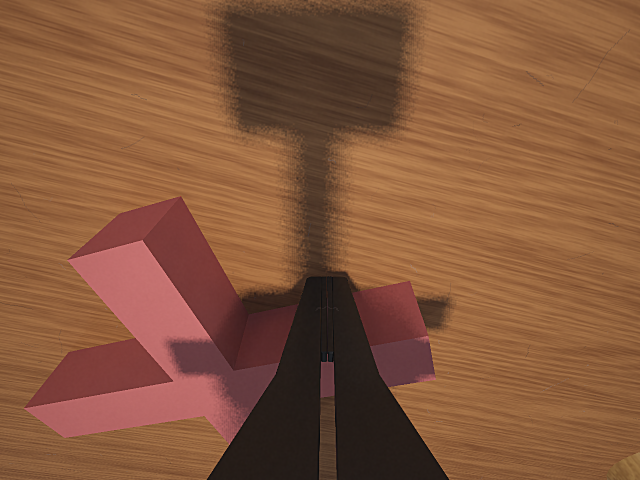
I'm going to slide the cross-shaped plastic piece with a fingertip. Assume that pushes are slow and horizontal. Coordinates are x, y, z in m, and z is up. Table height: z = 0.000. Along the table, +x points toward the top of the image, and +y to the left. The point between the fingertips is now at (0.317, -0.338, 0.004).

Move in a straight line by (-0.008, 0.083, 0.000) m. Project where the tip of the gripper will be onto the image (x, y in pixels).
(121, 294)

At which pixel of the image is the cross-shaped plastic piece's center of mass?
(227, 363)

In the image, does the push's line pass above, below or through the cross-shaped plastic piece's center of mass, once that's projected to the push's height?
Above it

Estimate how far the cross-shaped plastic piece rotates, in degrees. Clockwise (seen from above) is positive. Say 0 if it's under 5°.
-35

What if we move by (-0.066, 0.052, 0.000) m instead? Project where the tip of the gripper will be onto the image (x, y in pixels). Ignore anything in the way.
(221, 381)

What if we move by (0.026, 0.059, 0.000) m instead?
(157, 220)

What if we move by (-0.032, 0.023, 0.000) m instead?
(273, 336)
